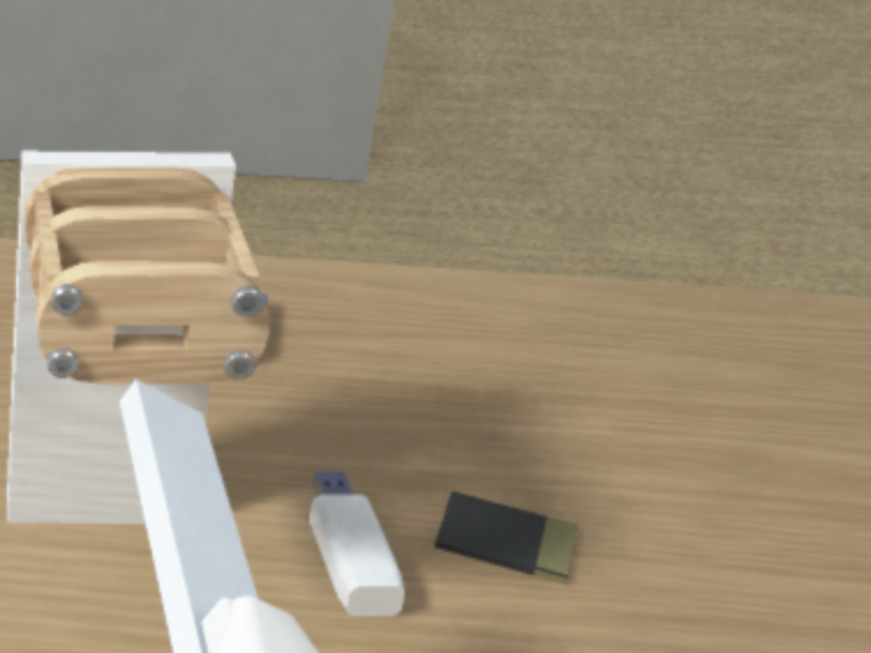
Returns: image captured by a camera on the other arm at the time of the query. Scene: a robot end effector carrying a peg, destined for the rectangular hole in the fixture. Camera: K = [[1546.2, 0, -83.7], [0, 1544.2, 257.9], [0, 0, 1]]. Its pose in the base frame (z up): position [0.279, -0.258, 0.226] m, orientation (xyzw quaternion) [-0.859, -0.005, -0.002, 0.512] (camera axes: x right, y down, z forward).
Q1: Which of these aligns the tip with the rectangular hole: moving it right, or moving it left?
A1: Right
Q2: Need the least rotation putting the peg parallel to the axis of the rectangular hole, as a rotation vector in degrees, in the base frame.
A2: [2, 0, 0]
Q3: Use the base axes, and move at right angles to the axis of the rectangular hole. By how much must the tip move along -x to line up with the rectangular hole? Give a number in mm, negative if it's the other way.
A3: -1
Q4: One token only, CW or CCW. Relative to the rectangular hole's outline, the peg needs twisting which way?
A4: CCW
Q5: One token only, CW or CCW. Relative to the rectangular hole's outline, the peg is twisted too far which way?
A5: CW
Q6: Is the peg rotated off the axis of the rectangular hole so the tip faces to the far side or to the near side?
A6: Far side
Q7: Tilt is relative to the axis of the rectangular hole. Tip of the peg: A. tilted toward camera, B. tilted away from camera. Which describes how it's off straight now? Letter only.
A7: B
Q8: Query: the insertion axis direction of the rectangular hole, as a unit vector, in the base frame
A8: [0.00, 1.00, 0.00]
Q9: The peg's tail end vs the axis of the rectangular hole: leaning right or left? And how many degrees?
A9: 1° right
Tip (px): x=160, y=406
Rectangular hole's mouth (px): x=151, y=337
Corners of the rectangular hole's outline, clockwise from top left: x=115, y=324, x=189, y=325, x=186, y=349, x=113, y=349
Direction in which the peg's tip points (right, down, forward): [0.01, -0.44, 0.90]
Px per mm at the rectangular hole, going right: 4.9
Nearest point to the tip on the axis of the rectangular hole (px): x=167, y=404
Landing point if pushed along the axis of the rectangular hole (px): x=144, y=338
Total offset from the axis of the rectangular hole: 1 mm
